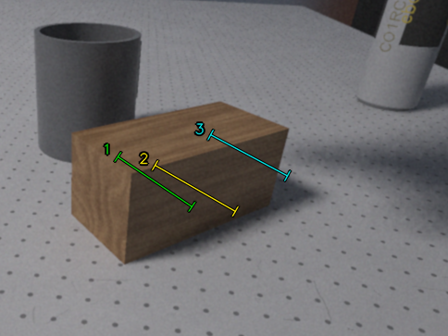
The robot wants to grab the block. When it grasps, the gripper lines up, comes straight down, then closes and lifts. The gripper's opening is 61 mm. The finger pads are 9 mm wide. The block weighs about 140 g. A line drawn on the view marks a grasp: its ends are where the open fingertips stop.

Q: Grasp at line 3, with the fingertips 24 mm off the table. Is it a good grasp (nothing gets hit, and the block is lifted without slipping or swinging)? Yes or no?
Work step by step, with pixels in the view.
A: Open fingertips: [210, 134] and [287, 175]
Way in: clear.
The fingers overlap it by 24 mm from their tips.
Width at the pads: 49 mm
Once gripped, the pads press on it about 5° from head-on.
Weight: about 140 g
Center of mass: [178, 172], 51 mm horizontally from the middle of where it's gripped
The pads can hold that.
Answer: Yes
